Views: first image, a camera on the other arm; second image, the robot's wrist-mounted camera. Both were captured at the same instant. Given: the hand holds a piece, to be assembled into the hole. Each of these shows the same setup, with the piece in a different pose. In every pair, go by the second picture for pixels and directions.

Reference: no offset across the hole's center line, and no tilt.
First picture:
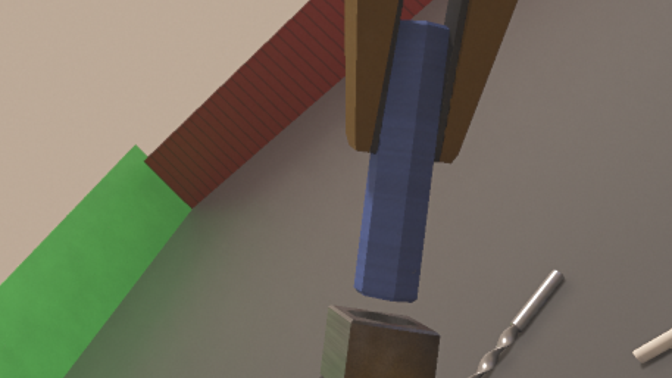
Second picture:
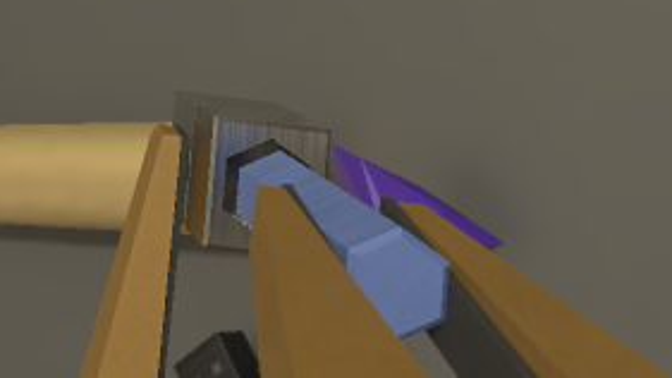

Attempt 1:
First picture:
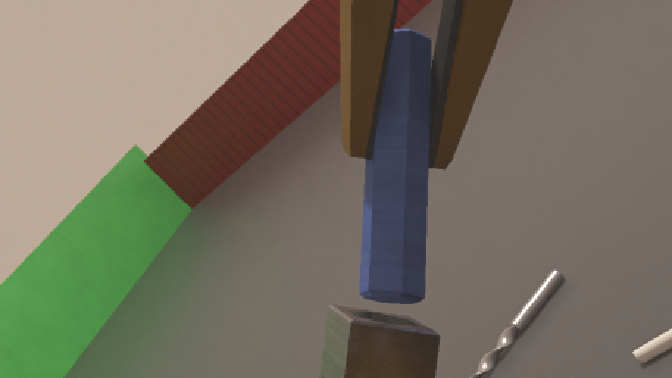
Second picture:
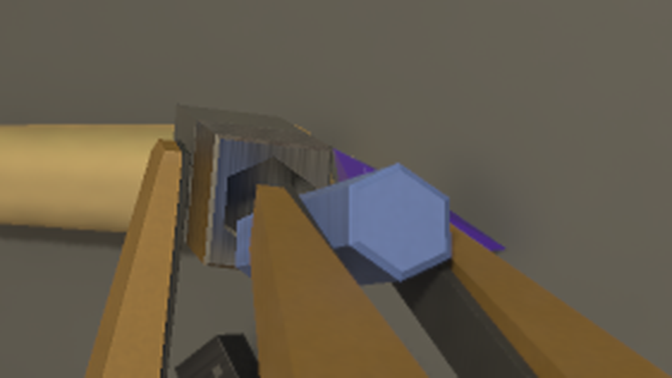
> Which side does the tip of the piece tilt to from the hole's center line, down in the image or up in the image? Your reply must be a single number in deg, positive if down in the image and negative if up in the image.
15
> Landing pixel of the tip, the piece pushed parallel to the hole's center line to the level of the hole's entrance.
(266, 242)

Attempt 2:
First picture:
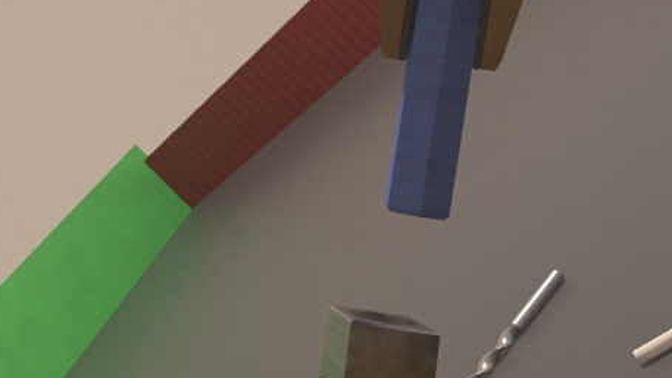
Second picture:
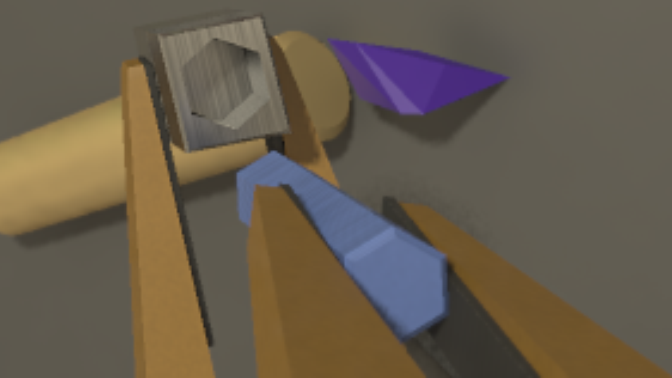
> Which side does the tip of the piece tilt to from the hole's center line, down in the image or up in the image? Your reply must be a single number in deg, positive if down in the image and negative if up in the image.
-2
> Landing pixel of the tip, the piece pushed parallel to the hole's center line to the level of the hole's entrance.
(244, 174)
